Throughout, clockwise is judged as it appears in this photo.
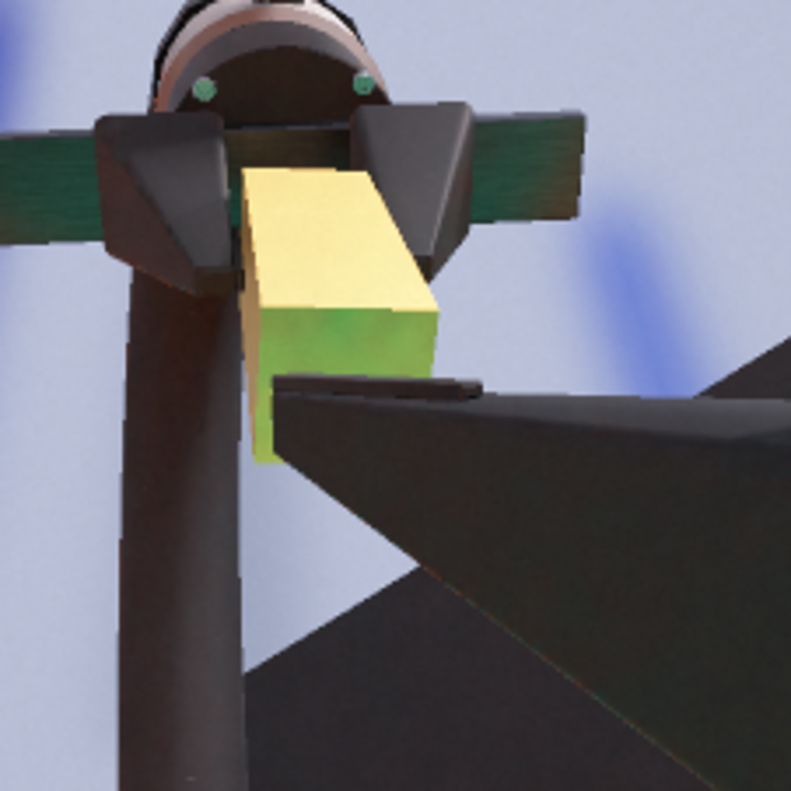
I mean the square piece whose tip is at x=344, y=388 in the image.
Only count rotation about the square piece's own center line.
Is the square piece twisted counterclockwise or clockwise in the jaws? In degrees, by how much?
clockwise, 5 deg
